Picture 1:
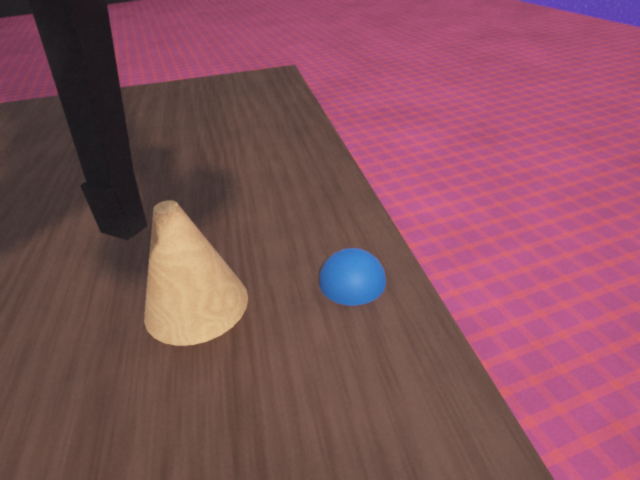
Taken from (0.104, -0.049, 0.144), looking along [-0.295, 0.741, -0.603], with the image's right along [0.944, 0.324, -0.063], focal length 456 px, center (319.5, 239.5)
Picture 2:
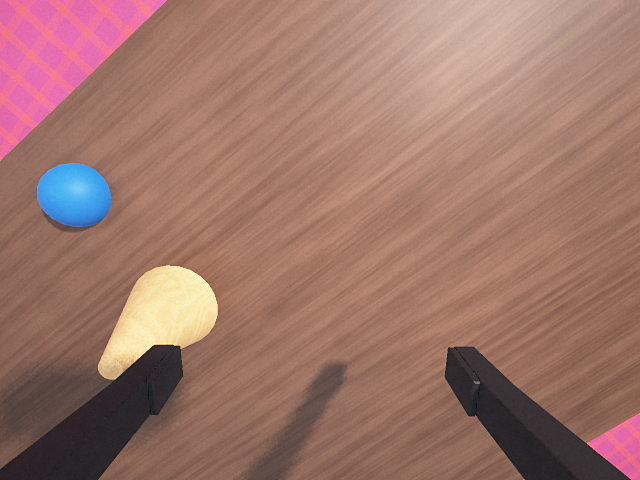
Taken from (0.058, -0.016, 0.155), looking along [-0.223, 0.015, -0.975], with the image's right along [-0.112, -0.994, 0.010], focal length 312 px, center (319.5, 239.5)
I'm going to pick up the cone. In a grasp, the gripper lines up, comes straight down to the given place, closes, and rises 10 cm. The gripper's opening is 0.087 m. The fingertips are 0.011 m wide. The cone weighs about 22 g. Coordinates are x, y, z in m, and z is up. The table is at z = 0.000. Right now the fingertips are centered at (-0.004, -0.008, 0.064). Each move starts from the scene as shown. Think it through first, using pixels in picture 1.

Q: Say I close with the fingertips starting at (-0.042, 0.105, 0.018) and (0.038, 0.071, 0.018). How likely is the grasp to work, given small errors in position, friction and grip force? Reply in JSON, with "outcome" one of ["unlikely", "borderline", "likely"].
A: Open fingertips: (164, 216) and (282, 289)
Their height above the table: 0.018 m
Way in: clear.
The fingers overlap it by 0.008 m from their tips.
They only catch its edge, so the first finger pushes it aside.
Answer: {"outcome": "unlikely"}

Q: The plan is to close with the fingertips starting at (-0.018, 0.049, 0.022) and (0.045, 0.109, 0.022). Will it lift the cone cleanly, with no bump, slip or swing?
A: Open fingertips: (129, 293) and (327, 230)
Their height above the table: 0.022 m
Way in: clear.
The fingers overlap it by 0.031 m from their tips.
Width at the pads: 0.029 m
Once gripped, the pads press on it about 20° from head-on.
Weight: about 22 g
Center of mass: (188, 278), 0.005 m horizontally from the middle of where it's gripped
The pads can hold that.
Answer: Yes

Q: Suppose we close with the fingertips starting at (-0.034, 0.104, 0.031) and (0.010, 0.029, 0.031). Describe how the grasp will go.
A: Open fingertips: (169, 198) and (153, 330)
Their height above the table: 0.031 m
Way in: clear.
The fingers overlap it by 0.022 m from their tips.
Width at the pads: 0.023 m
Once gripped, the pads press on it about 20° from head-on.
Weight: about 22 g
Center of mass: (188, 278), 0.006 m horizontally from the middle of where it's gripped
The pads can hold that.
Answer: It's held firmly, and lifts cleanly.

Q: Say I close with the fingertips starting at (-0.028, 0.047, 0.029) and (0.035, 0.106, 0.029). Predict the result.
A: Open fingertips: (100, 280) and (304, 218)
Their height above the table: 0.029 m
Way in: clear.
The fingers overlap it by 0.024 m from their tips.
Width at the pads: 0.025 m
Once gripped, the pads press on it about 20° from head-on.
Weight: about 22 g
Center of mass: (188, 278), 0.000 m horizontally from the middle of where it's gripped
The pads can hold that.
Answer: It's held firmly, and lifts cleanly.

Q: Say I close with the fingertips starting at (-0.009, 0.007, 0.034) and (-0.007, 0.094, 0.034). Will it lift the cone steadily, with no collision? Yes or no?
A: Open fingertips: (59, 362) and (205, 211)
Their height above the table: 0.034 m
Way in: clear.
The fingers overlap it by 0.019 m from their tips.
Width at the pads: 0.021 m
Once gripped, the pads press on it about 20° from head-on.
Weight: about 22 g
Center of mass: (188, 278), 0.003 m horizontally from the middle of where it's gripped
The pads can hold that.
Answer: Yes

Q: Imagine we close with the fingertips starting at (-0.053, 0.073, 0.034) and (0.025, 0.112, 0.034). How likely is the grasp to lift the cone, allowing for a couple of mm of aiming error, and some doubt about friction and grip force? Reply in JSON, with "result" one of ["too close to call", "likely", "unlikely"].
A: Open fingertips: (91, 223) and (286, 198)
Their height above the table: 0.034 m
Way in: clear.
Between the pads: nothing. They close 0.009 m to the side of it.
Answer: {"result": "unlikely"}
